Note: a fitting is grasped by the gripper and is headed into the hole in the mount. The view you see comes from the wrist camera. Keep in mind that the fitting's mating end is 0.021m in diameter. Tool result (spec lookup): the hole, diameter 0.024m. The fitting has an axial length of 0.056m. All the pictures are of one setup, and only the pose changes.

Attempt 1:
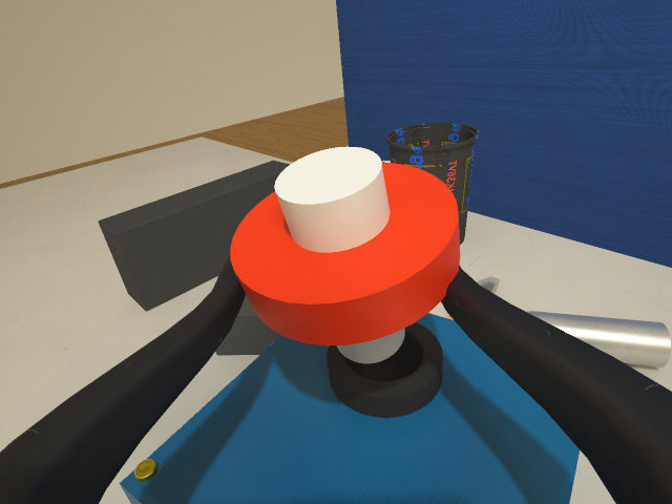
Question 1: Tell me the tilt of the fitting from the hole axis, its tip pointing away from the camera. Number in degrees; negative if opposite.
9.9
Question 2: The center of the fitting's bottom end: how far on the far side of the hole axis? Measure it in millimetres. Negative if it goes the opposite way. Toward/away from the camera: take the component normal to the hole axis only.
0.1

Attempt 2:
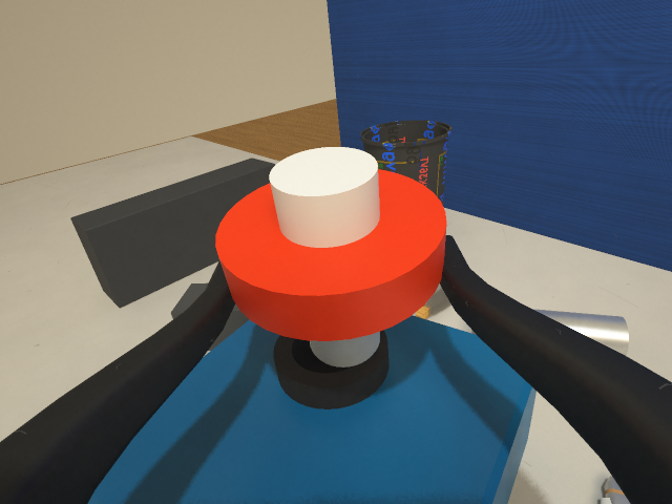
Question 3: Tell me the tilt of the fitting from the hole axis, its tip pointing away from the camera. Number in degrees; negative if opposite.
7.7
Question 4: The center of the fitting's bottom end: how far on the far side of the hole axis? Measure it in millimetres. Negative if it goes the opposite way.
-2.6

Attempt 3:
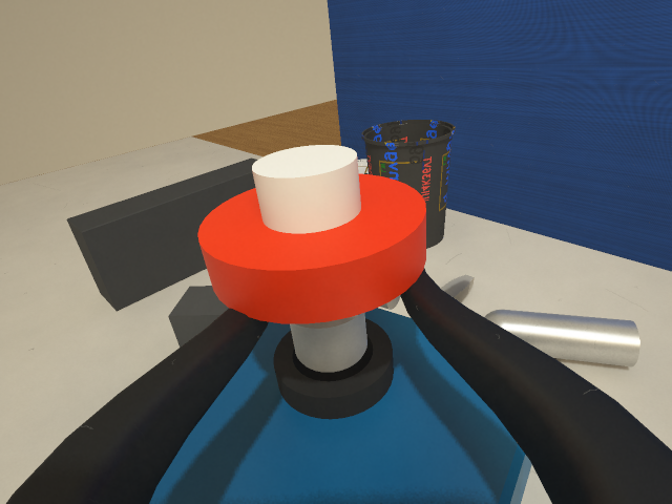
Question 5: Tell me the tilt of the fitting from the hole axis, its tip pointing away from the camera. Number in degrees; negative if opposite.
0.1
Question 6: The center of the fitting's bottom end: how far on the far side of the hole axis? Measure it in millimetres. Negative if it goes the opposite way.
-1.2

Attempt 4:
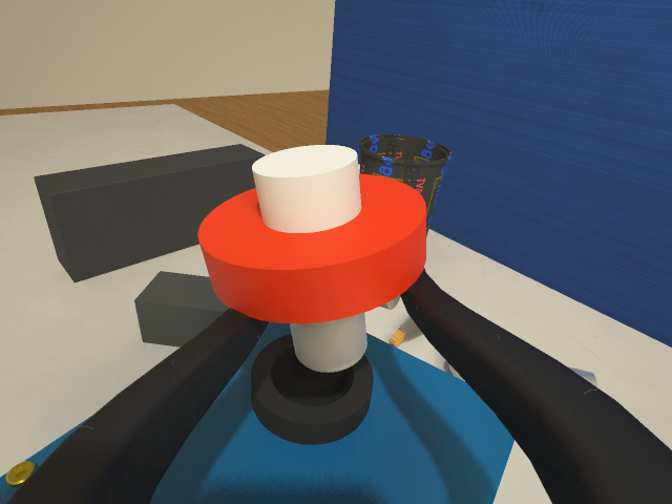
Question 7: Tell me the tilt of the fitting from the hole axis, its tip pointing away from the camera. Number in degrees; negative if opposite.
-0.7
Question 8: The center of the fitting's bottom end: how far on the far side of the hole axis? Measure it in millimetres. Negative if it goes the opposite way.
4.4

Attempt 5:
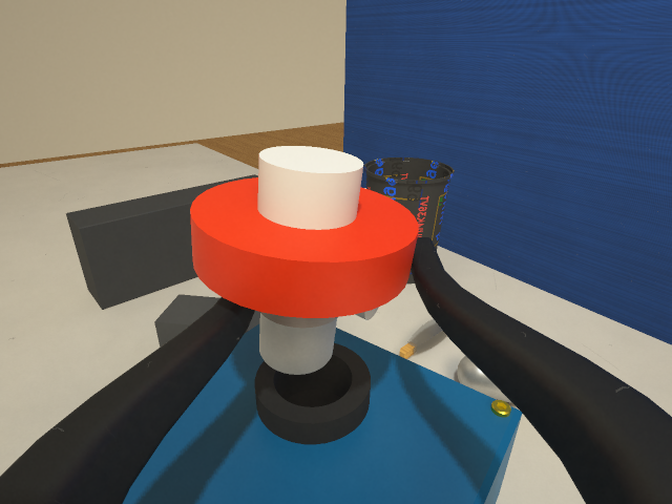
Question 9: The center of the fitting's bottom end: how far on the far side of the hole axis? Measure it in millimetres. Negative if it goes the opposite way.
-1.9

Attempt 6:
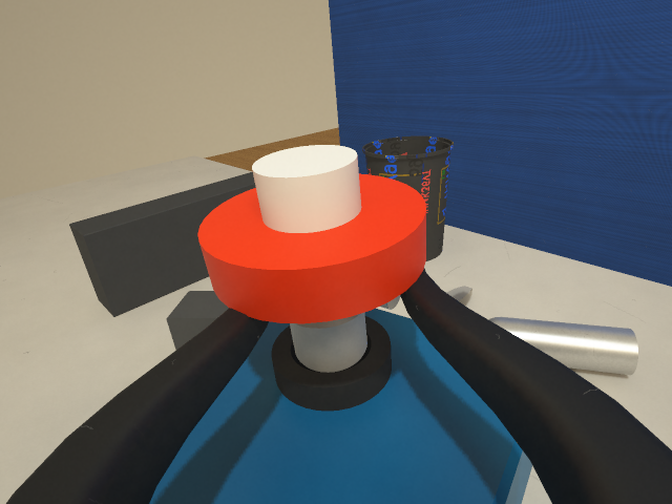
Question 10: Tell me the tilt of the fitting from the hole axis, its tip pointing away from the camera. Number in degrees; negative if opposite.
3.5
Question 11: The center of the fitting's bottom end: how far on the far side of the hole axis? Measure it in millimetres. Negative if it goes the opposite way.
-2.2

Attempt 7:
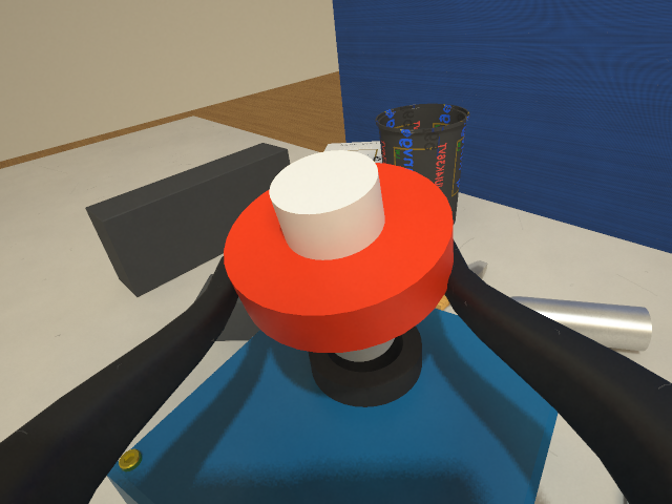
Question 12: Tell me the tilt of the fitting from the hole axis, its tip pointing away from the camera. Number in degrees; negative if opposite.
10.1
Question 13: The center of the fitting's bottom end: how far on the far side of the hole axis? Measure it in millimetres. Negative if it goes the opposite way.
-0.5

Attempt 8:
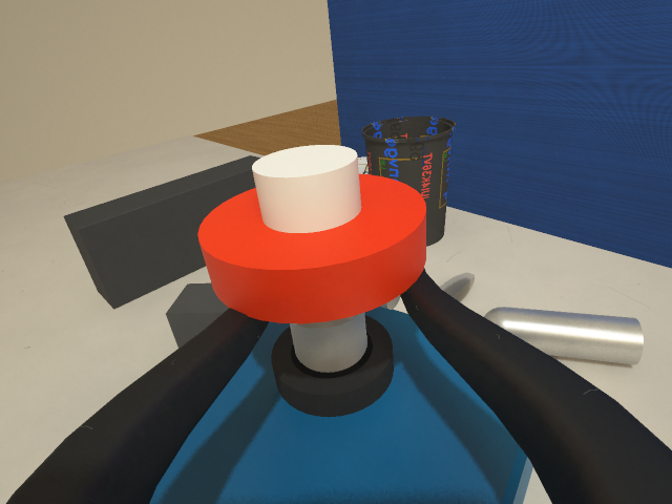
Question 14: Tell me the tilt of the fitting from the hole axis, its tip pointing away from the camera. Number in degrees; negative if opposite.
0.0
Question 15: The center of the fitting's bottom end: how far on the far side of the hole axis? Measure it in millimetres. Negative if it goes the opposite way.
0.0
